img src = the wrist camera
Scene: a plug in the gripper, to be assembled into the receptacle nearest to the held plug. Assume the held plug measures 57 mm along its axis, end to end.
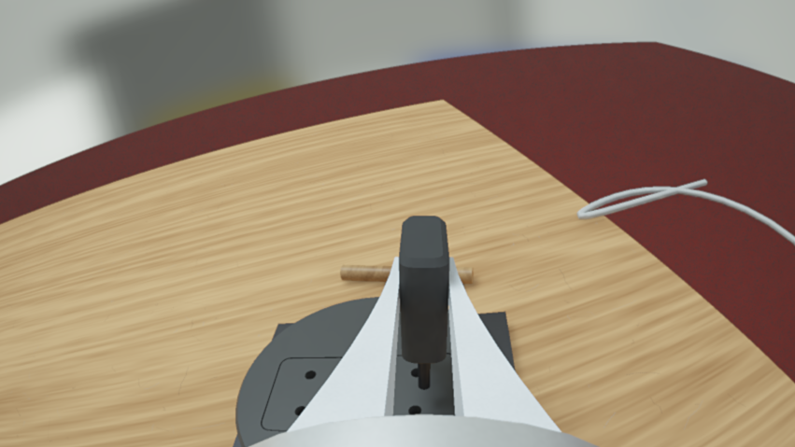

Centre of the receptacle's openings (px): (416,391)
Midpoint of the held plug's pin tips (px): (424,368)
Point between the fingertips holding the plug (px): (424,262)
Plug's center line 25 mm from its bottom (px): (424,316)
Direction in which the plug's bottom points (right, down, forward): [0.00, 0.89, 0.45]
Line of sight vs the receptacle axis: 39°
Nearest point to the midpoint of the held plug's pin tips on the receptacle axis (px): (413,377)

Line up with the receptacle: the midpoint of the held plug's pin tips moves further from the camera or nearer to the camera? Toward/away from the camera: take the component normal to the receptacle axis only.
Nearer

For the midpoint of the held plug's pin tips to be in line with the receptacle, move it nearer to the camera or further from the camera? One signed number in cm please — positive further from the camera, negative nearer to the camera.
-0.32

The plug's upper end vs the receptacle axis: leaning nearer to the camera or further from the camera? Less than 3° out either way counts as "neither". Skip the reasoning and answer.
Further

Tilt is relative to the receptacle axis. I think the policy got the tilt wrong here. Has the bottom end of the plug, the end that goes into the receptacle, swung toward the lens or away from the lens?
toward

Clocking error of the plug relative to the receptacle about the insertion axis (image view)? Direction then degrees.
CCW 2 deg

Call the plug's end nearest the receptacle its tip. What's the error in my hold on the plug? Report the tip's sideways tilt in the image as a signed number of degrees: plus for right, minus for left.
-7°

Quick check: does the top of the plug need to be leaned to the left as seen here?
Yes.
